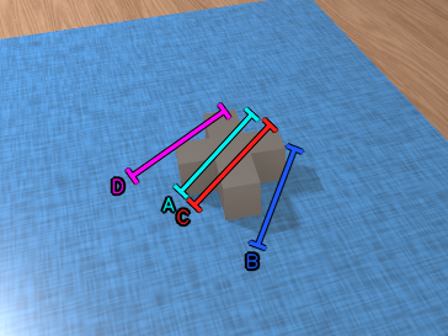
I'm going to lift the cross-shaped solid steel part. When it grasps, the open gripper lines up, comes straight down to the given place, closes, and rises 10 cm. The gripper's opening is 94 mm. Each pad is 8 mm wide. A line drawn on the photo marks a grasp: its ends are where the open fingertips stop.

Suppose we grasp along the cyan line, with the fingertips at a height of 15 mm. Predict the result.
It's held firmly, and lifts cleanly.
